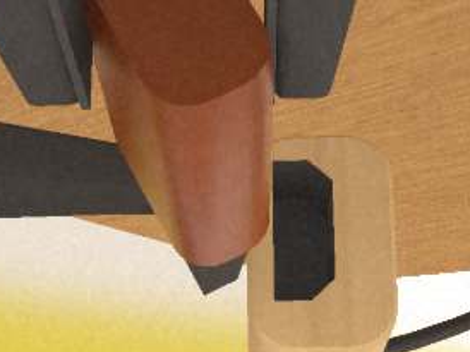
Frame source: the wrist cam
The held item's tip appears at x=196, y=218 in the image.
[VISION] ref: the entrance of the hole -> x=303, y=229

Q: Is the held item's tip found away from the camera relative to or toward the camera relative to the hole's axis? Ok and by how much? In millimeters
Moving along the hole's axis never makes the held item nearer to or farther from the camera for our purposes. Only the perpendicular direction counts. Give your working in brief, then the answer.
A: Tip at x=196, y=218, hole at x=303, y=229
Gap along the axis ≈ 6.9 mm
Pushed straight in, it lands at x=198, y=237
Its miss has a component of 6.4 px toward the camera
Scale that way ≈ 5.77 px/mm
Offset = 6.4 / 5.77 = 1.1 mm
So: Toward, 1.1 mm
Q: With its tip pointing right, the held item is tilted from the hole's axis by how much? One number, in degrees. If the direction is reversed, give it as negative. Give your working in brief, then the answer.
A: Tip at x=196, y=218
50 mm back along its center line: x=167, y=4
If it were straight, that would be at x=167, y=4
The difference has a component of 0.0 px left
At about 9.68 px/mm, that's 0.0 / 9.68 = 0.0 mm
Its rear end leans asin(0.0 / 50) = 0° that way
So: 0
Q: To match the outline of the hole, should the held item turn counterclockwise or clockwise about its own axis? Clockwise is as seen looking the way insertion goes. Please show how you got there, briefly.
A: Across its tip, its midline runs from x=168, y=231 to x=223, y=205
Matched to the hole, that would run from x=165, y=219 to x=226, y=217
So it's rolled about 27° counterclockwise
So: Clockwise
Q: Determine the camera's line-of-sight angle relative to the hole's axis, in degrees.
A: 25°
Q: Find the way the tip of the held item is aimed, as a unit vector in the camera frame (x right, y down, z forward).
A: [0.06, 0.24, 0.97]
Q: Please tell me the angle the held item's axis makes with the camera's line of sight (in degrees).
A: 26°
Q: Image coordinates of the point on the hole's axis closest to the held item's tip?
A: x=305, y=209
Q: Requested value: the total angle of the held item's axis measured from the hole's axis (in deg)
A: 0°
